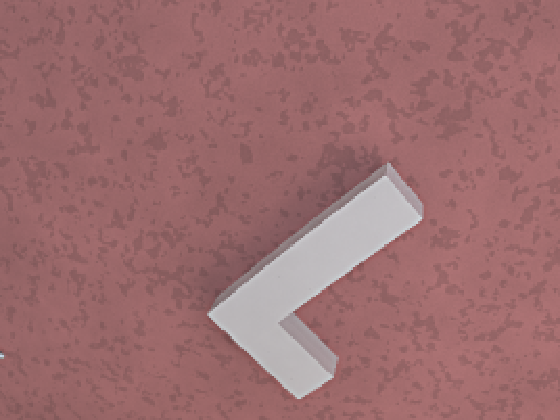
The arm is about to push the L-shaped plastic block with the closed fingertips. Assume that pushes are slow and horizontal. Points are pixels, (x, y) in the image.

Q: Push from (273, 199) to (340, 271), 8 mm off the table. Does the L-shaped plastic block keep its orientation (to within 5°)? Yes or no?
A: No
